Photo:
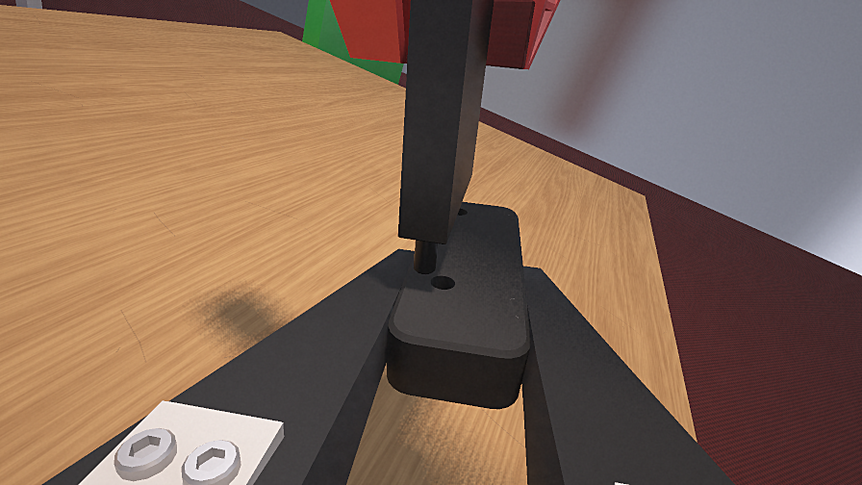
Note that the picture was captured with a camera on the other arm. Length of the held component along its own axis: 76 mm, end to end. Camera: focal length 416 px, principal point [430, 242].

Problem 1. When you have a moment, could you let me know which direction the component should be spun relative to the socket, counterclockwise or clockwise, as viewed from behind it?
Counterclockwise

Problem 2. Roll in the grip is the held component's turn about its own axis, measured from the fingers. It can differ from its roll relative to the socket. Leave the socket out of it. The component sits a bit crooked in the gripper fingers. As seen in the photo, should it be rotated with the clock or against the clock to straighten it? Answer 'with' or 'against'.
with

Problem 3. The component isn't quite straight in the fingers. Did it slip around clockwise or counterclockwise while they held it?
It slipped around counterclockwise, 24 degrees.

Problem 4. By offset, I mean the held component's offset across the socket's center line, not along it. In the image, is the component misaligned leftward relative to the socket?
Yes

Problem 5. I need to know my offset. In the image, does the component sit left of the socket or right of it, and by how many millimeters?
Left of it, 4 mm

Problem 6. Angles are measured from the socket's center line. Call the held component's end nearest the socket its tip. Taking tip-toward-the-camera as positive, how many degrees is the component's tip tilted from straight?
3 degrees
